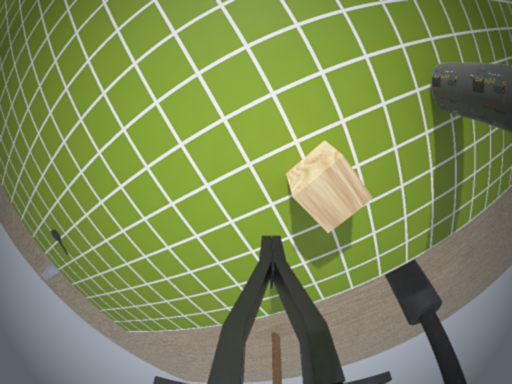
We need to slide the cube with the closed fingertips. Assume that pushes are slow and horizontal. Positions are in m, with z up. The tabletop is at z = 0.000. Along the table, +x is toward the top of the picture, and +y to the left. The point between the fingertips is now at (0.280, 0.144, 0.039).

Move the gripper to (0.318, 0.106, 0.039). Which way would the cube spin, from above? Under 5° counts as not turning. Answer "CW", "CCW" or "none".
none
